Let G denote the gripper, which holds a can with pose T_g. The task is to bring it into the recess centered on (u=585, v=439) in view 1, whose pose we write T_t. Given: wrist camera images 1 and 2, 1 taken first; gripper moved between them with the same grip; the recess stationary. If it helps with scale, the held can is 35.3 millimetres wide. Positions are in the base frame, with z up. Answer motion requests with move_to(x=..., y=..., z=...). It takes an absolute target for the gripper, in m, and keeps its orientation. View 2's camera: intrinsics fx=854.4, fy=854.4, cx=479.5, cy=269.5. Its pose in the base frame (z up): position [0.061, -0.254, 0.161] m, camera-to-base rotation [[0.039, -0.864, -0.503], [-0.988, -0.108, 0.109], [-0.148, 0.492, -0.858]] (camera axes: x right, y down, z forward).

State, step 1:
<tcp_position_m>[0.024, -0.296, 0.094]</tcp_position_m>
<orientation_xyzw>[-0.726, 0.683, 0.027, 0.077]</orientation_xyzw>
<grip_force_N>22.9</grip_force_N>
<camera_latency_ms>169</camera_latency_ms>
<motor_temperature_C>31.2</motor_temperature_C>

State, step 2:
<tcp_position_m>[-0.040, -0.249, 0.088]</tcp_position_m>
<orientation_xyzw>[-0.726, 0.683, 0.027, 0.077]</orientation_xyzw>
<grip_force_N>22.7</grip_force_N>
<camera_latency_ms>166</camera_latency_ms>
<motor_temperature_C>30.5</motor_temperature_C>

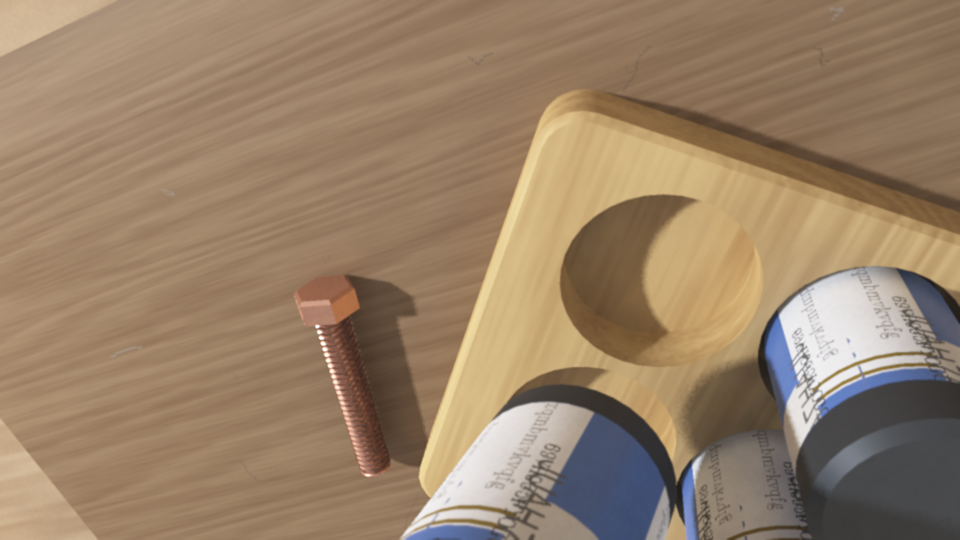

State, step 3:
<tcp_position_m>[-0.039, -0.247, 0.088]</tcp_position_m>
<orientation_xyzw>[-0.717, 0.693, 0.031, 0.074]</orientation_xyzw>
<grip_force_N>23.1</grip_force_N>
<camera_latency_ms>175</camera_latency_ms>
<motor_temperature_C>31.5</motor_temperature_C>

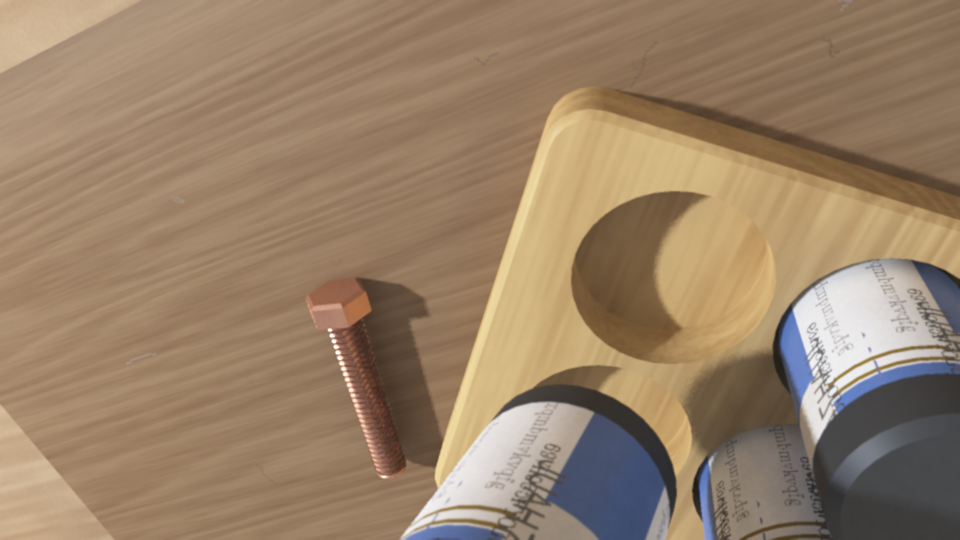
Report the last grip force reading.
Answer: 23.1 N
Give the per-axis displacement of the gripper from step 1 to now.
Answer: [-0.063, 0.049, -0.006]
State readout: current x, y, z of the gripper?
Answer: [-0.039, -0.247, 0.088]
